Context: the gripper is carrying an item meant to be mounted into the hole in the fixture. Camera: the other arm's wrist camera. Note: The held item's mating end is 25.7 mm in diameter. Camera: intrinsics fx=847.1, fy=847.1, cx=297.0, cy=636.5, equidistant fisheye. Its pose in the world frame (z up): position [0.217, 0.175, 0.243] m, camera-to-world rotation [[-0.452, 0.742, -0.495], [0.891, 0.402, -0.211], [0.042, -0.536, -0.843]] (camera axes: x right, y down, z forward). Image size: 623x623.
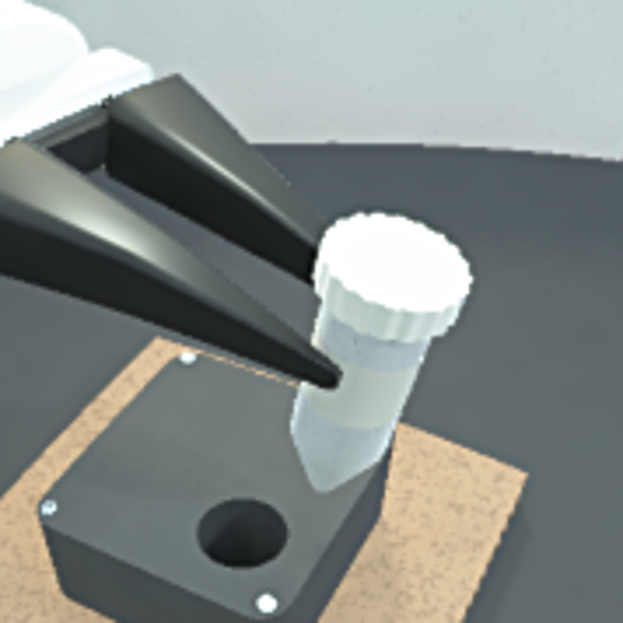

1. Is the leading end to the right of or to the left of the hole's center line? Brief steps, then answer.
Leading end at (321, 483), hole at (242, 532)
Gap along the axis ≈ 12.6 mm
Pushed straight in, it lands at (319, 512)
Its miss has a component of 75.9 px to the right
Scale that way ≈ 3.43 px/mm
Offset = 75.9 / 3.43 = 22.1 mm
So: right
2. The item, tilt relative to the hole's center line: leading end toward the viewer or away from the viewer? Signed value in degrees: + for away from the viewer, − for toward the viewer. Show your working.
Leading end at (321, 483)
50 mm back along its center line: (362, 362)
If it were straight, that would be at (335, 344)
The difference has a component of 14.3 px toward the viewer
At about 2.56 px/mm, that's 14.3 / 2.56 = 5.6 mm
Its tail end leans asin(5.6 / 50) = 6° that way, so its leading end points away from the viewer
So: 6
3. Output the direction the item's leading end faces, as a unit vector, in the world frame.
[-0.04, -0.17, -0.99]
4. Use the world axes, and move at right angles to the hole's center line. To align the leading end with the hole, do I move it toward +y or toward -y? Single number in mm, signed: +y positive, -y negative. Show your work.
Move to the right ≈ -22.1 mm, along [-0.43, 0.90, 0.00]
Move away from the viewer ≈ -8.9 mm, along [-0.90, -0.43, 0.00]
y: -22.1 × 0.9 + -8.9 × -0.43 = -16.1 mm
So: -16.1
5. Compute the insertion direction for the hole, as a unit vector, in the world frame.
[0.00, 0.00, -1.00]
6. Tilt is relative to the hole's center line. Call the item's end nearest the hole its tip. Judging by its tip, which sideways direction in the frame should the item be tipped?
Right
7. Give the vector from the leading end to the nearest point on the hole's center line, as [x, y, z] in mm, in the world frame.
[17.6, -16.1, 0.0]
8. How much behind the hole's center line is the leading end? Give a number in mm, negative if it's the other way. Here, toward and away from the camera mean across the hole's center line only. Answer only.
8.9
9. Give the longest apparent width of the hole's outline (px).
91
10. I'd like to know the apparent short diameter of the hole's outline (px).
70
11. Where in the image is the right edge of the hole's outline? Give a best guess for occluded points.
(288, 534)
